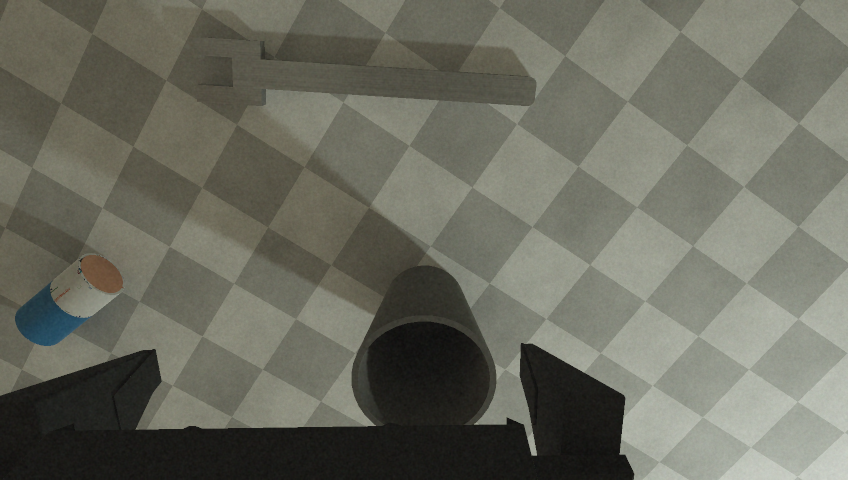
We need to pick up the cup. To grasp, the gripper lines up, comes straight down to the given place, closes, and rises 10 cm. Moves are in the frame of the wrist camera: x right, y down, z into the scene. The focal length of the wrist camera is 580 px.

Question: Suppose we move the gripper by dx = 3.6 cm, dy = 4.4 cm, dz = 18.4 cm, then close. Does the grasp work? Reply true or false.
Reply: false
